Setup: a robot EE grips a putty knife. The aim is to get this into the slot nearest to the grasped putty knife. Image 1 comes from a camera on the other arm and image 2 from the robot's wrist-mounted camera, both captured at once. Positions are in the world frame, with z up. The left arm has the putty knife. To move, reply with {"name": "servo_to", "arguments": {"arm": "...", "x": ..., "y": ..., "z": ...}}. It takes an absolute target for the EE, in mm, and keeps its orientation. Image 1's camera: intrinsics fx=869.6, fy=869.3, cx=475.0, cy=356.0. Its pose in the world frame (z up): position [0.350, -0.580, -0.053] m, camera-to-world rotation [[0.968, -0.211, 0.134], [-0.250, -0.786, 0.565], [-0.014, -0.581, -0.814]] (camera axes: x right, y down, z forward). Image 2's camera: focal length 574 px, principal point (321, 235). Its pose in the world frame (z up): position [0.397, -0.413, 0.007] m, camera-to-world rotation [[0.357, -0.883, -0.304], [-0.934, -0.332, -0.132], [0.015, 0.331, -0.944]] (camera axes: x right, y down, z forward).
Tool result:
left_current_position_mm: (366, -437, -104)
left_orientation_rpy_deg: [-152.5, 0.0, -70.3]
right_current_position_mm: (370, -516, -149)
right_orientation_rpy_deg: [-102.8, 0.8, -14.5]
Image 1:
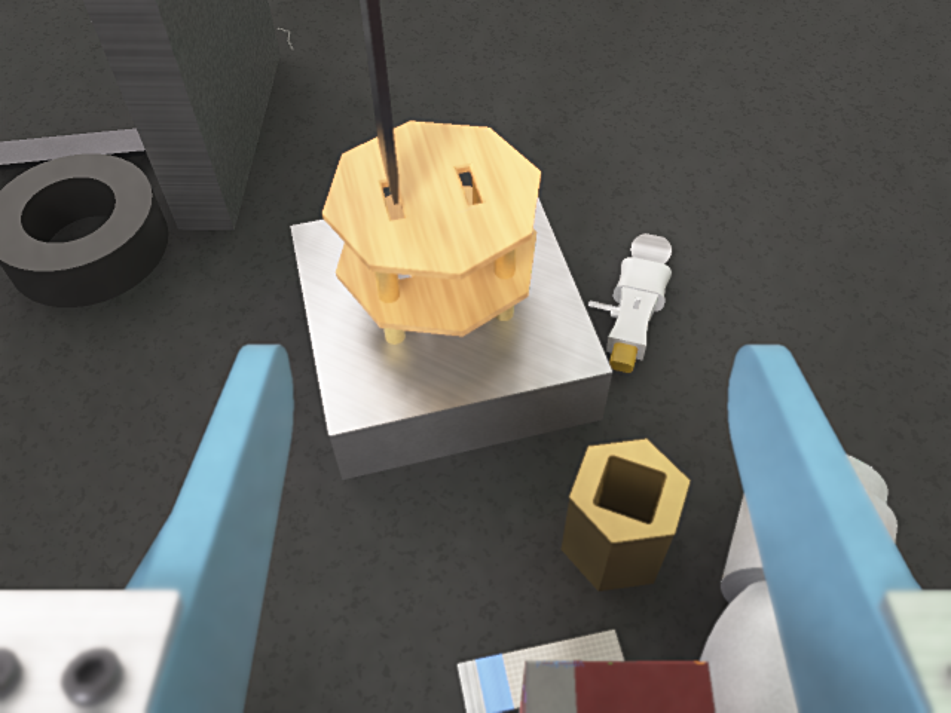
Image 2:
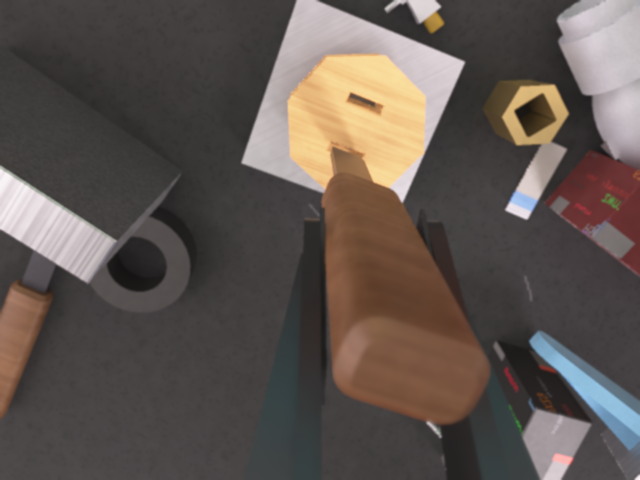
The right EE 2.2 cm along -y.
{"name": "servo_to", "arguments": {"arm": "right", "x": 370, "y": -538, "z": -149}}
